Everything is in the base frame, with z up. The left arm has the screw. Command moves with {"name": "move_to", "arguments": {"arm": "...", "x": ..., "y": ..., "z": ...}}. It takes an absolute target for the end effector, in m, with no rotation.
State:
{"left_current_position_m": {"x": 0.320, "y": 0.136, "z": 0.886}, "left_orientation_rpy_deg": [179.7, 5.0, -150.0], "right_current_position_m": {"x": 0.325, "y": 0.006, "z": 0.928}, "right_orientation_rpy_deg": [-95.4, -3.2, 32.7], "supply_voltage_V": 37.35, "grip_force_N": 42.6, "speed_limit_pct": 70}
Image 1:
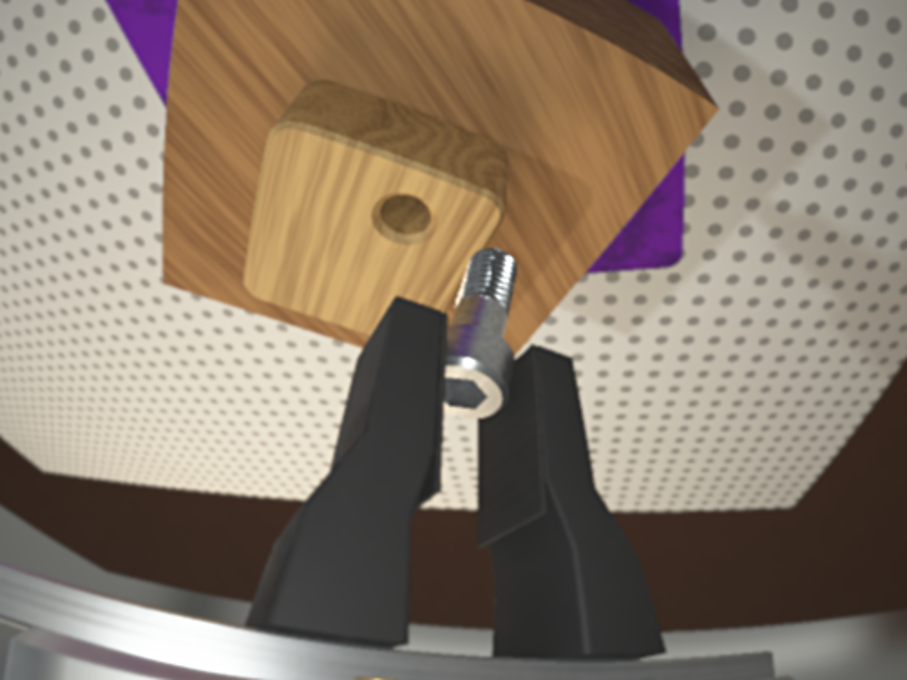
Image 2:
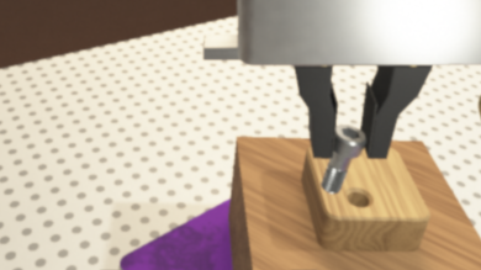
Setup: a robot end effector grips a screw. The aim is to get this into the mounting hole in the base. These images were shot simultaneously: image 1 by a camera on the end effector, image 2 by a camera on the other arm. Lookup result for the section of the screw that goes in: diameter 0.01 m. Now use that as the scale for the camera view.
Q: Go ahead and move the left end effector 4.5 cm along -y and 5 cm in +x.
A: {"name": "move_to", "arguments": {"arm": "left", "x": 0.370, "y": 0.091, "z": 0.886}}
